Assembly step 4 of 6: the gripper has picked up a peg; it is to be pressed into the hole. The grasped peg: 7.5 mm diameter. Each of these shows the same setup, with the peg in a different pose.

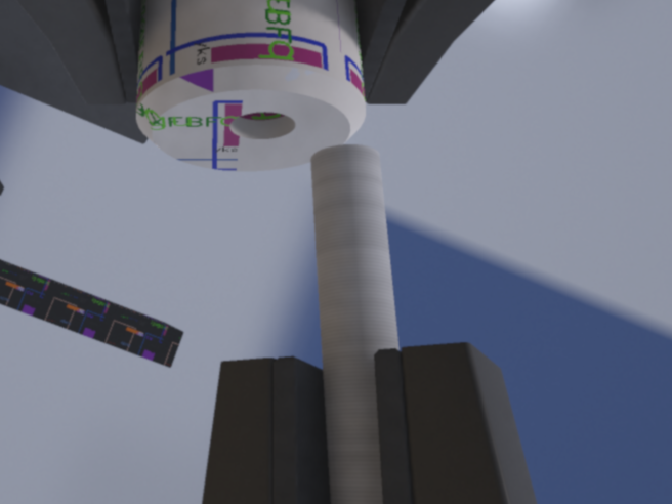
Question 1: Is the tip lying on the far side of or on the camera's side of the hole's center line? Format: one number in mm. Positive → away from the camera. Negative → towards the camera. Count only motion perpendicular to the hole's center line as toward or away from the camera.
-4
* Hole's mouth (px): [262, 126]
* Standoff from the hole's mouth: 6 mm

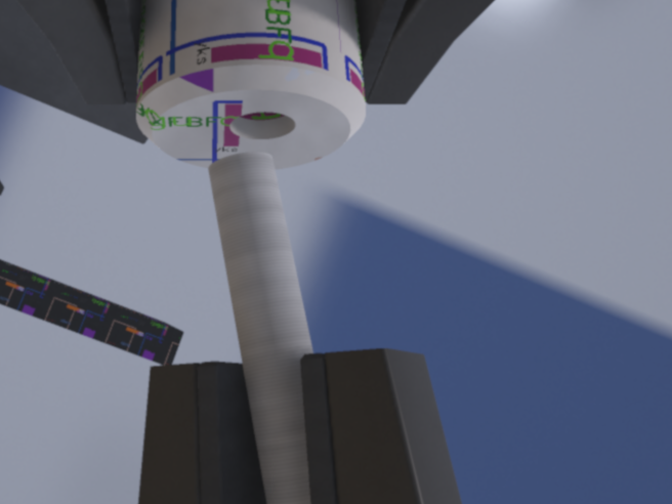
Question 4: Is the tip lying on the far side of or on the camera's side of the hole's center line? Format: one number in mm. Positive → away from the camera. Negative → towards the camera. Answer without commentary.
-2
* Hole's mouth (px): [262, 126]
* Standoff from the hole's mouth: 6 mm

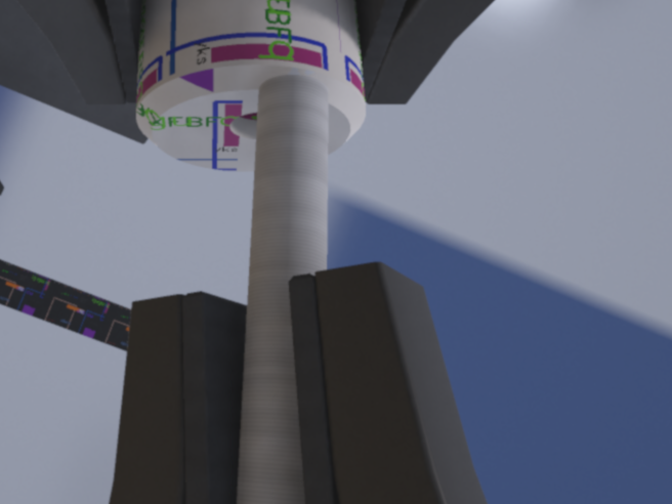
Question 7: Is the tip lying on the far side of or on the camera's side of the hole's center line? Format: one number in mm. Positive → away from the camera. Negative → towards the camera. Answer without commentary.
-9
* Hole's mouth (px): [262, 126]
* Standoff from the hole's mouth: 0 mm

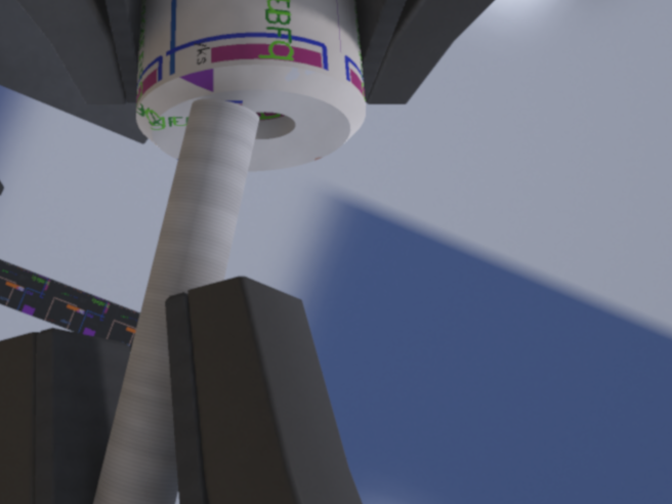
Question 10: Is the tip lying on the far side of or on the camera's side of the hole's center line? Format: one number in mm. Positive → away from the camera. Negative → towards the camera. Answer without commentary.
-9
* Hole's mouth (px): [262, 126]
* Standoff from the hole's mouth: 2 mm

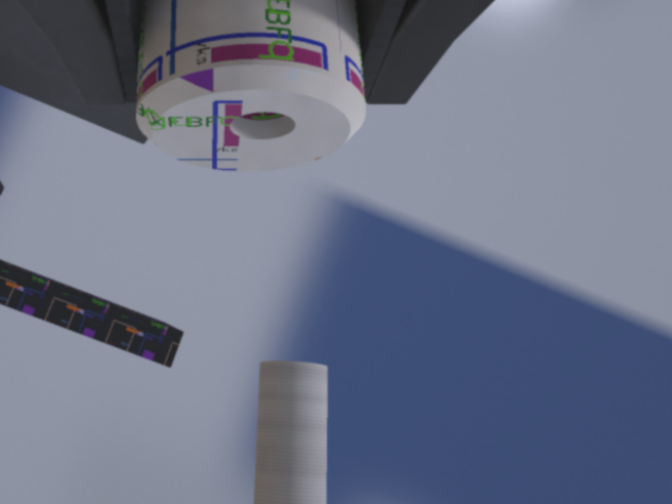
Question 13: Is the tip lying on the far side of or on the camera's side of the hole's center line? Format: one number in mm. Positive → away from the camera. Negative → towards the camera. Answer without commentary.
5
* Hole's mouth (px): [262, 126]
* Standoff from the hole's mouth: 27 mm

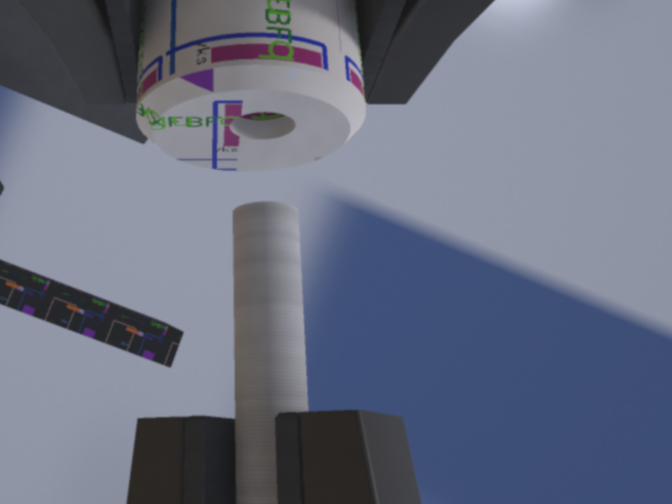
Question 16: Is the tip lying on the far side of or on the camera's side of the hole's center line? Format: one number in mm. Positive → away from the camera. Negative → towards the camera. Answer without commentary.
0
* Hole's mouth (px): [262, 126]
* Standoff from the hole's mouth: 11 mm

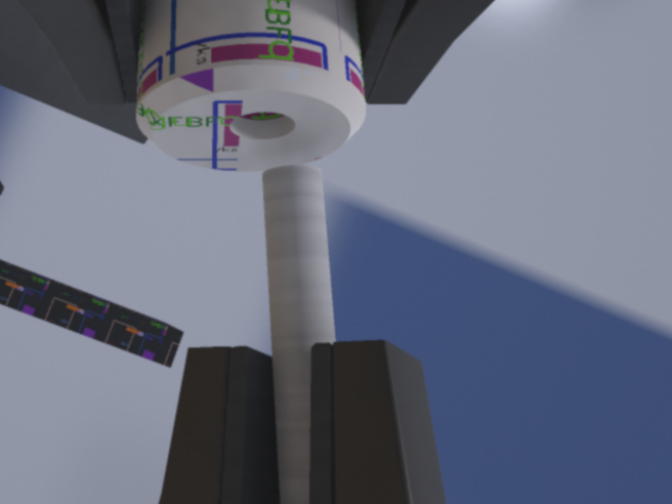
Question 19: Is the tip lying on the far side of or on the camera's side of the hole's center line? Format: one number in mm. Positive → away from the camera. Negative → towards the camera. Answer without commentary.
7
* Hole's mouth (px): [262, 126]
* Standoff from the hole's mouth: 4 mm

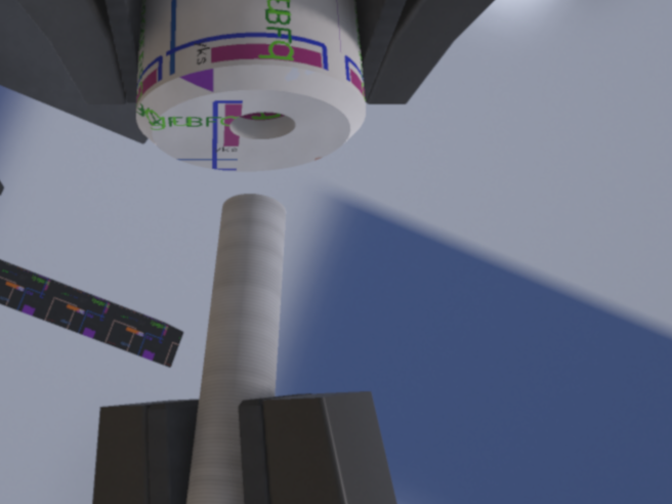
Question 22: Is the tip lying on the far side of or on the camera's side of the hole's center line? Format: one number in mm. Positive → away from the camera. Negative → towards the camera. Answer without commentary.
2
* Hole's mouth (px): [262, 126]
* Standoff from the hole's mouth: 10 mm
